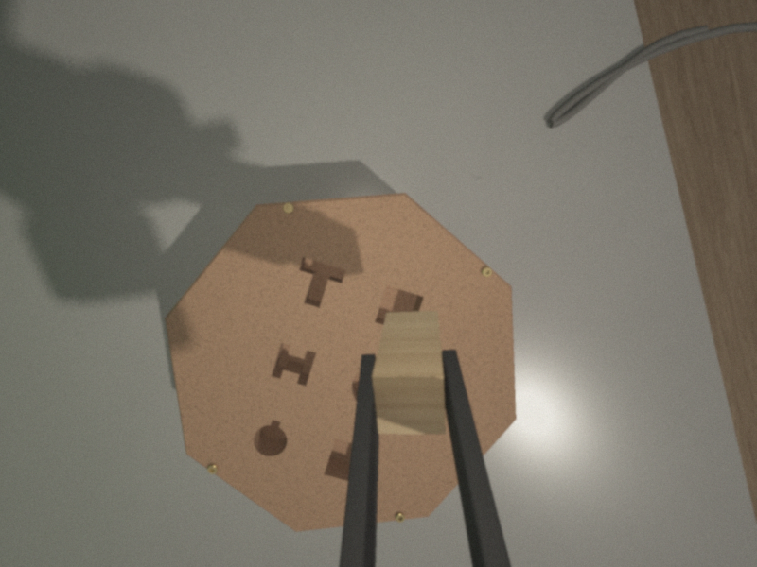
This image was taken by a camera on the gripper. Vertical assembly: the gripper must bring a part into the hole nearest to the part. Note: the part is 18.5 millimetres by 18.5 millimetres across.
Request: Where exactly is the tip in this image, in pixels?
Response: x=413, y=334
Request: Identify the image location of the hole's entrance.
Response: x=399, y=309
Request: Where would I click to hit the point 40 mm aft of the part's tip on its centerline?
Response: x=409, y=402
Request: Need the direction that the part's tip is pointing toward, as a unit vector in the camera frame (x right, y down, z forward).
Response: [0.12, -0.34, 0.93]
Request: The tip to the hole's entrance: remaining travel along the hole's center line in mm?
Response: Can't tell exactly when looking along the axis: roughly 35 to 55 mm. A side view would help.
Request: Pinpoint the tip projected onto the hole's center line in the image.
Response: x=414, y=334
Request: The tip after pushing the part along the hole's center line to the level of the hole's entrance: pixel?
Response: x=398, y=309
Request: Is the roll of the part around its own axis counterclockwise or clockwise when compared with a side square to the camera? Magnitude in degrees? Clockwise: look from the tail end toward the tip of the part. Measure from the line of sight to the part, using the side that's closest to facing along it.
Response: Counterclockwise, 6 degrees
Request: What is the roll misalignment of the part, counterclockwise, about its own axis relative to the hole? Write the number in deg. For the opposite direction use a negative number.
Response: +23
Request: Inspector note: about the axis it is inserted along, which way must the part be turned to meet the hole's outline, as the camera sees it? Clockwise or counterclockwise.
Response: clockwise
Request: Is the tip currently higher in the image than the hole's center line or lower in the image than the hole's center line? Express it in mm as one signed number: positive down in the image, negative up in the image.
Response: -0.1
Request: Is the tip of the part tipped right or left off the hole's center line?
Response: Right
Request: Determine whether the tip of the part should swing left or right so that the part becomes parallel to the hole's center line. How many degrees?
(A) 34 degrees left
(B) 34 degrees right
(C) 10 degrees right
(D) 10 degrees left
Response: D
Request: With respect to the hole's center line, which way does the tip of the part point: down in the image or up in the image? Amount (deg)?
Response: Up, 13 degrees
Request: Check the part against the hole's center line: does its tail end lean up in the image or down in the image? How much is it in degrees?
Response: Down, 13 degrees
